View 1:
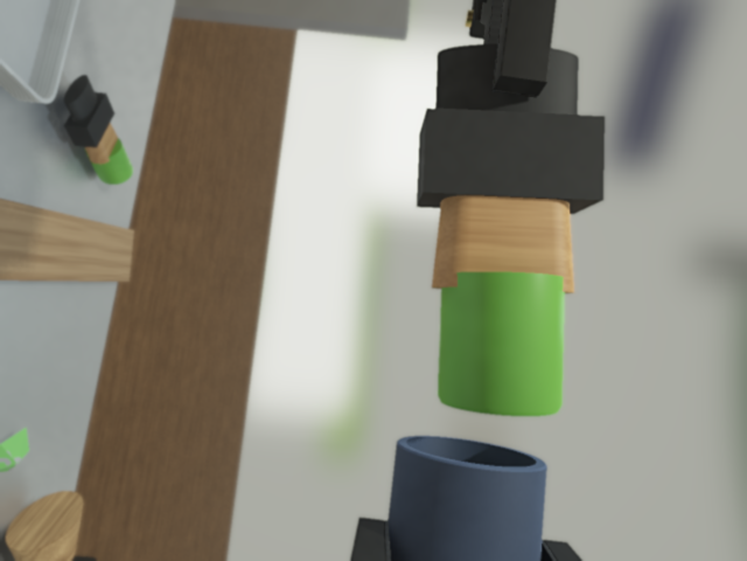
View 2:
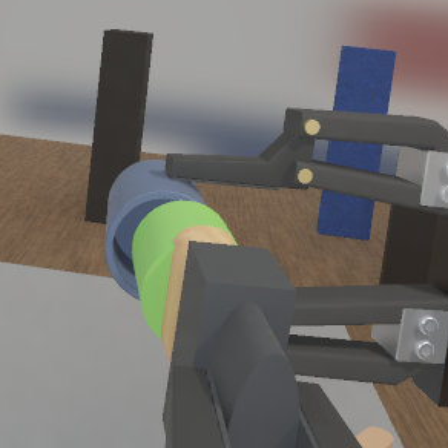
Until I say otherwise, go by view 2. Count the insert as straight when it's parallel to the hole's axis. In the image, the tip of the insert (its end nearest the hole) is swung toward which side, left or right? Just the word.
left
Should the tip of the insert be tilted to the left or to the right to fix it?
The tip should be tilted to the right.
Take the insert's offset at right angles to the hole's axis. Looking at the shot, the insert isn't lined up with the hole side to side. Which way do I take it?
Left
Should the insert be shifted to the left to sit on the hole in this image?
Yes
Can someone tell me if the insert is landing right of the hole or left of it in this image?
It's landing right of it.
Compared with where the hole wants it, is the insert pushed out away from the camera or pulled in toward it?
Pulled in
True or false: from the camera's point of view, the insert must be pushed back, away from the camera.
True
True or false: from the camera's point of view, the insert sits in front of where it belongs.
True
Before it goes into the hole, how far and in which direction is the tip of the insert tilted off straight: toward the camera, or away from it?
5.6° toward the camera
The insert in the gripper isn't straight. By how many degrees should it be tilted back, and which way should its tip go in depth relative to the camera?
5.6°, tip away from the camera
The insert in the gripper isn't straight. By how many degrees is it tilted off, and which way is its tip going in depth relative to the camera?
5.6°, tip toward the camera
